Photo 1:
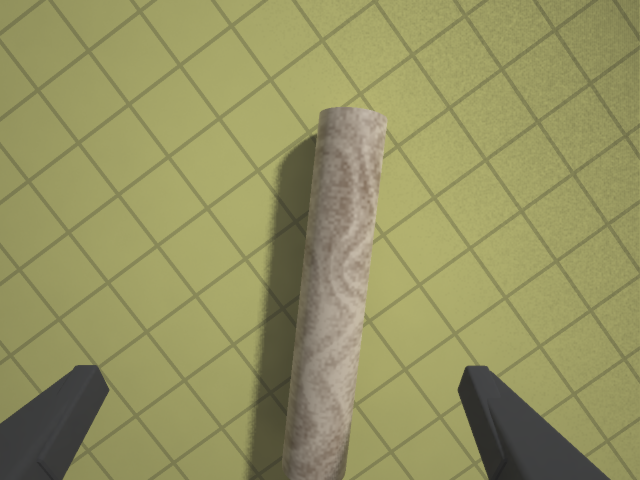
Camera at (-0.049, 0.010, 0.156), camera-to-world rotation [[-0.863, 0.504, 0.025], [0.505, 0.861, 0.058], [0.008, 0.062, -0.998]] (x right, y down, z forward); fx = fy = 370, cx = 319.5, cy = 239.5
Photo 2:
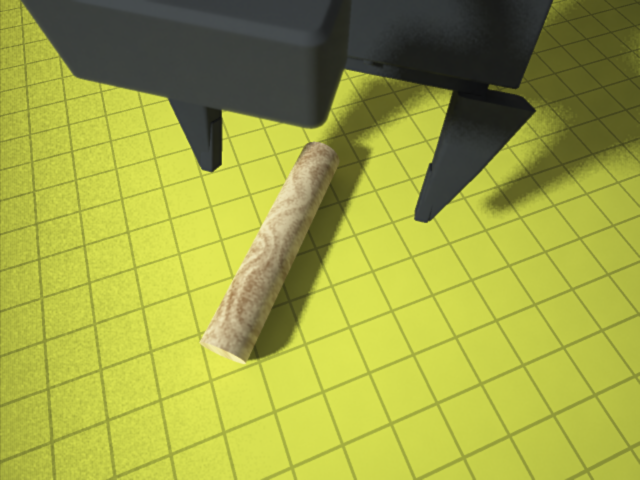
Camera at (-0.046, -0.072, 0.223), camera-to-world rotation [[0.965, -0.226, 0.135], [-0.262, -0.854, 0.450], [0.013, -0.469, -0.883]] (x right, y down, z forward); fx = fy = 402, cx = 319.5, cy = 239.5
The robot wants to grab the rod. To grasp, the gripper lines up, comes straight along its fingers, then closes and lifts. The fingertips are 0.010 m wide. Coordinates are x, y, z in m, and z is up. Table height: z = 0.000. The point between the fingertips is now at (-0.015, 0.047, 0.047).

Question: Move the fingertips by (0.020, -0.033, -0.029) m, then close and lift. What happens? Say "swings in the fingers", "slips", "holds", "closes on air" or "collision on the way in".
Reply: collision on the way in
